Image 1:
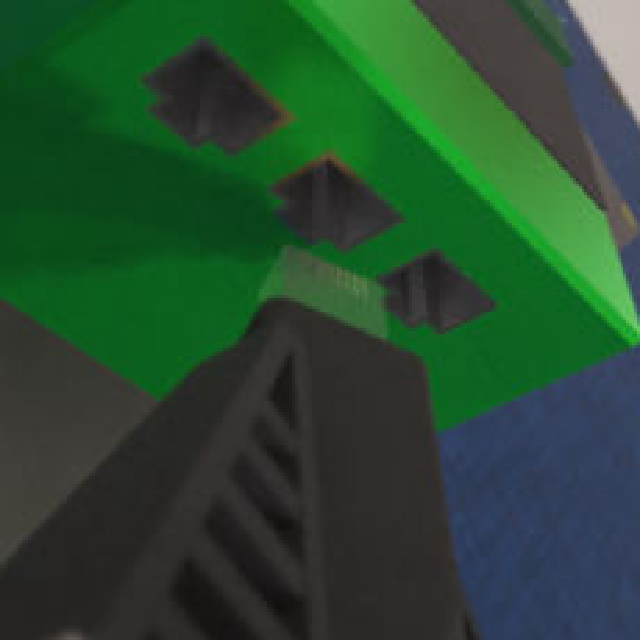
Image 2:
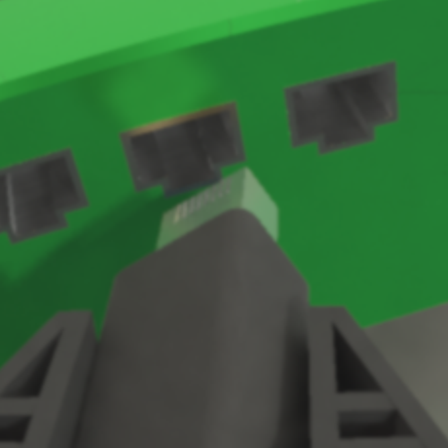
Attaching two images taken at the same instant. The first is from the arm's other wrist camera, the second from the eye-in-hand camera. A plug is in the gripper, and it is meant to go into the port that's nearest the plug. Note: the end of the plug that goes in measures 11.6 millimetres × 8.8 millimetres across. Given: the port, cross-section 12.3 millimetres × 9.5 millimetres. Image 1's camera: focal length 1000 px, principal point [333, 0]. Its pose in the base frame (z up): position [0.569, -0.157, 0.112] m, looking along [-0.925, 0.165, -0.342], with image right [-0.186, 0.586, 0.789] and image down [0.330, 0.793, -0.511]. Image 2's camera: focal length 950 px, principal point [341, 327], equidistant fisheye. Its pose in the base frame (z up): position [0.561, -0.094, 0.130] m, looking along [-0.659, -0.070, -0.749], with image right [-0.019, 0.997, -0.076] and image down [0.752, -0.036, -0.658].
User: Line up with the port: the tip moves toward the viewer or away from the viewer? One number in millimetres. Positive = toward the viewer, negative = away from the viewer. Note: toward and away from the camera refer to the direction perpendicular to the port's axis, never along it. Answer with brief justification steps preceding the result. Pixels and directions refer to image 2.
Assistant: Image 2: tip at [220, 210], port at [184, 146]
Image 1: tip at [320, 287], port at [337, 203]
Let g be the gap along the axis, d the offset away from image 2's camera, and s the offset to the right in image 2
s ≈ 1.5 mm
In image 2 it looks 8.4 mm out along the axis: 0.59 g + 0.81 d - 0.01 s = 8.4
In image 1 it looks -2.1 mm across the axis (right is positive): -0.74 d + 0.67 s = -2.1
Solving: g = 8.5 mm, d = 4.2 mm
=> 4.2
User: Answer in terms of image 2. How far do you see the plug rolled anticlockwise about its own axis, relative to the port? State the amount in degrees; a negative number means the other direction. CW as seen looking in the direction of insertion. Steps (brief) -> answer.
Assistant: Across its tip, its midline runs from [180, 233] to [262, 186]
Matched to the port, that would run from [172, 216] to [270, 204]
So it's rolled about 24° anticlockwise
=> 24
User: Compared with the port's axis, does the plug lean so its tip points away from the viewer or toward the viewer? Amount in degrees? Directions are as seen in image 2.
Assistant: 13° away
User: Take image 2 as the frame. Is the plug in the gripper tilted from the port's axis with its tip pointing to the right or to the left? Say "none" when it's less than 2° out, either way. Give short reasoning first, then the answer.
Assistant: Tip at [220, 210]
30 mm back along its center line: [200, 379]
If it were straight, that would be at [293, 404]
The difference has a component of 77.8 px to the left
At about 10.76 px/mm, that's 77.8 / 10.76 = 7.2 mm
Its back end leans asin(7.2 / 30) = 14° that way, so its tip points to the right
=> right
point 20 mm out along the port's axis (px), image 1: [342, 357]
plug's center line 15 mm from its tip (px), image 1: [319, 376]
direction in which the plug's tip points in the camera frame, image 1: [-0.01, -0.29, 0.96]
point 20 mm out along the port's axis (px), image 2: [221, 253]
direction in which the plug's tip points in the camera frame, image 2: [-0.04, -0.61, 0.79]
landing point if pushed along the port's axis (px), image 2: [205, 168]
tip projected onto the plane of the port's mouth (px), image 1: [320, 228]
